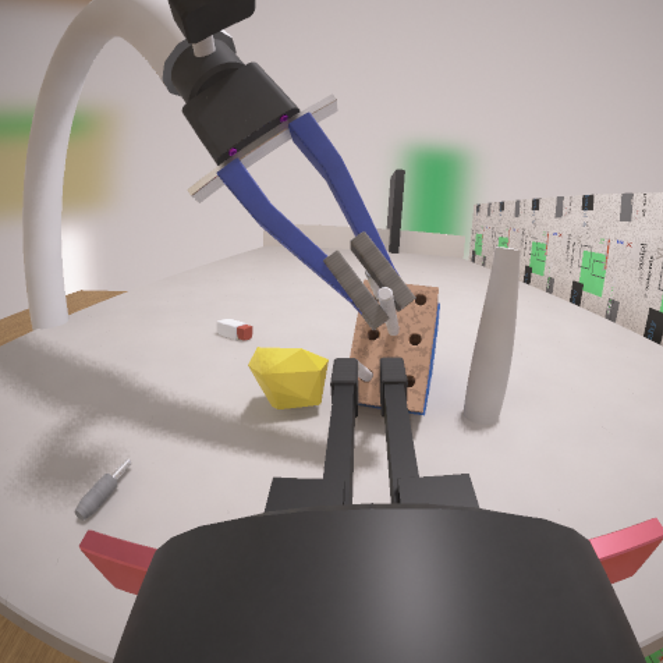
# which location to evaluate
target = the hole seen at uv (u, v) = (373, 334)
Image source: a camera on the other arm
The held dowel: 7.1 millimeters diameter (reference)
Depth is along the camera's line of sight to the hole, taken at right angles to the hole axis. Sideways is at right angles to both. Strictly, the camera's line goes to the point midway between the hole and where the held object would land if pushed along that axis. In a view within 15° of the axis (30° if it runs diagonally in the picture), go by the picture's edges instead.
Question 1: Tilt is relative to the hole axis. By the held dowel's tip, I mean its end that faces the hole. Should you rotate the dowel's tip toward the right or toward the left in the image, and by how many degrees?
Toward the right, 2.1°

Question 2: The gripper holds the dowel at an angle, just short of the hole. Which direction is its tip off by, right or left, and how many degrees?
Left, 2.1 degrees

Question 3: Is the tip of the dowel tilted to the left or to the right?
The tip is tilted to the left.

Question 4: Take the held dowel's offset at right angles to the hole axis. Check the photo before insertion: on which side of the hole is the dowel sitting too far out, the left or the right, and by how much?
The right, 12.3 mm

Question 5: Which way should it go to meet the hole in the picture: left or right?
Left
